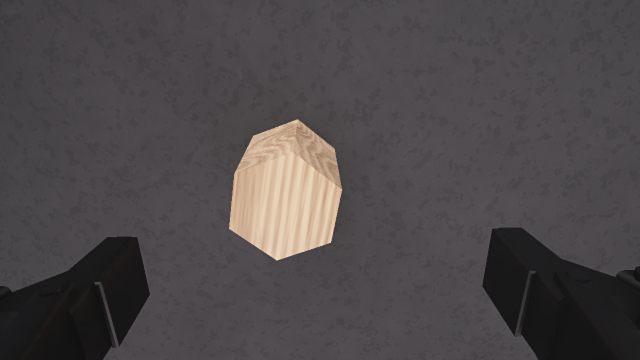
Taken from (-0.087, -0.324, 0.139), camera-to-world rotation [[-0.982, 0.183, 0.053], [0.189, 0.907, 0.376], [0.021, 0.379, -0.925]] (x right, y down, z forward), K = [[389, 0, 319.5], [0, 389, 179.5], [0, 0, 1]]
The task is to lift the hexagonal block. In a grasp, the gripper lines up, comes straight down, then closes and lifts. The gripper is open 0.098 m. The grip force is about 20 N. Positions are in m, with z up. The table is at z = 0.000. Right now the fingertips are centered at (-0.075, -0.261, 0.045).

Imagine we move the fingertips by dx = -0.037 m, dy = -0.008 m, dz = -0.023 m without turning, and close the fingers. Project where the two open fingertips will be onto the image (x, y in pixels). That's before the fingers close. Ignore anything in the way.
(273, 185) and (569, 178)

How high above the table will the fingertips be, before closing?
0.022 m

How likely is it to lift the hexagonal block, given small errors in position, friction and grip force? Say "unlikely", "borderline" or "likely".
unlikely

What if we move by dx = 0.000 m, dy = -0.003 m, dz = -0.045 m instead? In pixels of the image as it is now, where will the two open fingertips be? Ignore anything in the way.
(187, 193) and (438, 187)
